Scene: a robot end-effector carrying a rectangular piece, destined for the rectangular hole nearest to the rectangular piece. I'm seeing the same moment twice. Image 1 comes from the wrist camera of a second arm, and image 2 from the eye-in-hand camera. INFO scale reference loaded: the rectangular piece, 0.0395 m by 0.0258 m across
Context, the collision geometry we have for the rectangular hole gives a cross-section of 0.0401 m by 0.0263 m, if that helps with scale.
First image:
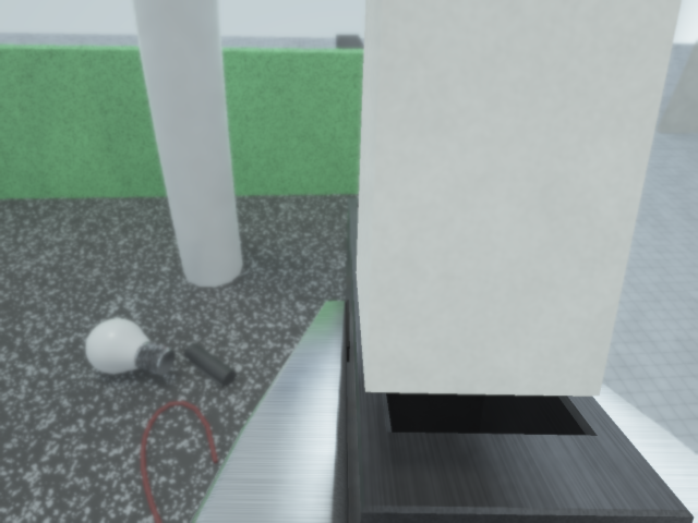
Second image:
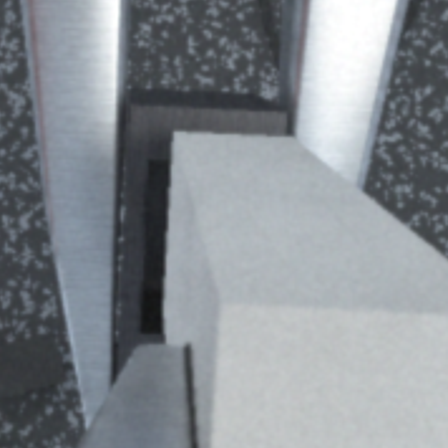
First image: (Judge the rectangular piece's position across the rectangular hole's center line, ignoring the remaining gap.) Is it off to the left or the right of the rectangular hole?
left

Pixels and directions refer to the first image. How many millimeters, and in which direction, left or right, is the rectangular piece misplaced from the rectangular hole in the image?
2.2 mm, left

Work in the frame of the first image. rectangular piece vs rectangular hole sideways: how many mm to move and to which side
2.2 mm, right

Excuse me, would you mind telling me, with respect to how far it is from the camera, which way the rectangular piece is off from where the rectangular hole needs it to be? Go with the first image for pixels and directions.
Too near the camera
